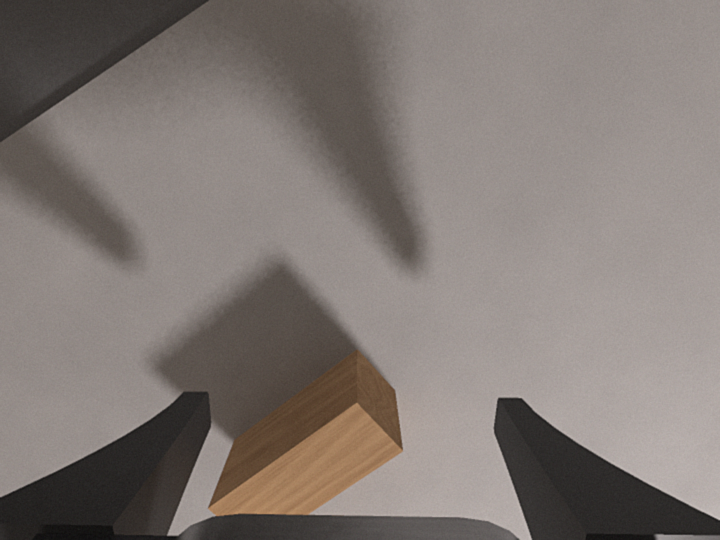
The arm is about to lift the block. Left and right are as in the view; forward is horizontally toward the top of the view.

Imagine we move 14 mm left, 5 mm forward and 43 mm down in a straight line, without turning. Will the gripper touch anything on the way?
Yes.
